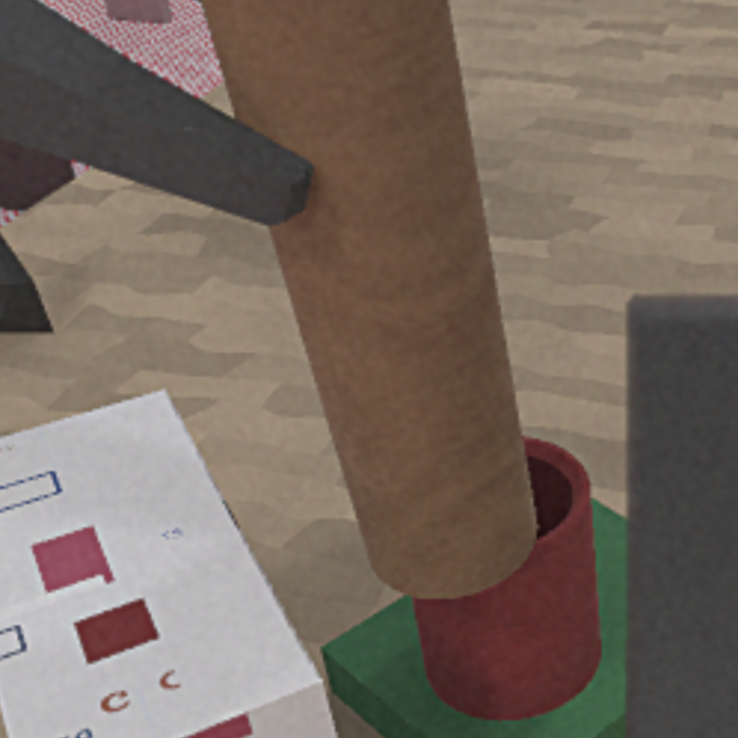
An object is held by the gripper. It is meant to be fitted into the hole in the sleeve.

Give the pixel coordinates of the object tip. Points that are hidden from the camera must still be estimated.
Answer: (454, 542)
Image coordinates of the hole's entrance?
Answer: (493, 491)
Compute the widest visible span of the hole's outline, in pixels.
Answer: 161
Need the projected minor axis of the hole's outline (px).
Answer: 97
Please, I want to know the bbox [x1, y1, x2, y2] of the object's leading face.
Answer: [379, 491, 528, 598]
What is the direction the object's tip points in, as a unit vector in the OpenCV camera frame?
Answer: [0.04, 0.74, 0.67]
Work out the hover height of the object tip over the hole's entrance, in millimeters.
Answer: 2.4
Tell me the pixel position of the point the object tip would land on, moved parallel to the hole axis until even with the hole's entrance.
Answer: (455, 552)
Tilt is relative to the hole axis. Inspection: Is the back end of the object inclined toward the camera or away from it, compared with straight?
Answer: The back end is inclined 5° toward the camera.
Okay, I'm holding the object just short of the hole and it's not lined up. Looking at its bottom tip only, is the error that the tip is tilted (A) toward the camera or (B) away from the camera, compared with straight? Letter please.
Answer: B
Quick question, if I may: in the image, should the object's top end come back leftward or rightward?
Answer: It should come back 3° rightward.
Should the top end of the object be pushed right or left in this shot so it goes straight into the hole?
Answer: Right.
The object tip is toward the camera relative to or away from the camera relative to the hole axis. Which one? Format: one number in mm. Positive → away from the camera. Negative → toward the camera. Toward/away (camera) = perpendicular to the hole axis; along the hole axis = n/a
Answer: -16.3
